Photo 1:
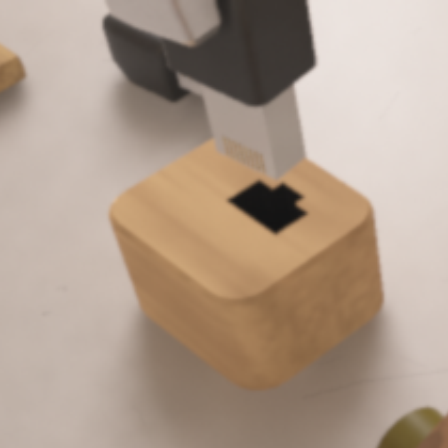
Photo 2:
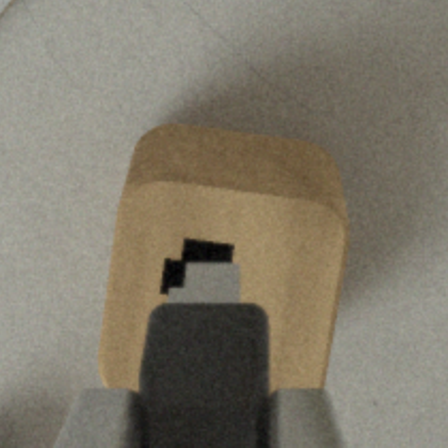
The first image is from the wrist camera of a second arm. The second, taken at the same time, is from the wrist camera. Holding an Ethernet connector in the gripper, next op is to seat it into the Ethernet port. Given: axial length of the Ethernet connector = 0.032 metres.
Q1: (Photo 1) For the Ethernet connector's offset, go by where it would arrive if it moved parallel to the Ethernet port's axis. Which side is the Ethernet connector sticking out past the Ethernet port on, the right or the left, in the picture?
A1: right

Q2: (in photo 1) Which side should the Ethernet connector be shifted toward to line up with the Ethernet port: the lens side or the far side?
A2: the far side

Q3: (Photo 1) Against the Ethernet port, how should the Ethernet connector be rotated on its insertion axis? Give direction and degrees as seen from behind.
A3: Clockwise 8°

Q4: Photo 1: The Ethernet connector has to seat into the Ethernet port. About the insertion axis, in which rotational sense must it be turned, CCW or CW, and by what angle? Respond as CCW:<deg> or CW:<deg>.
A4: CW:8
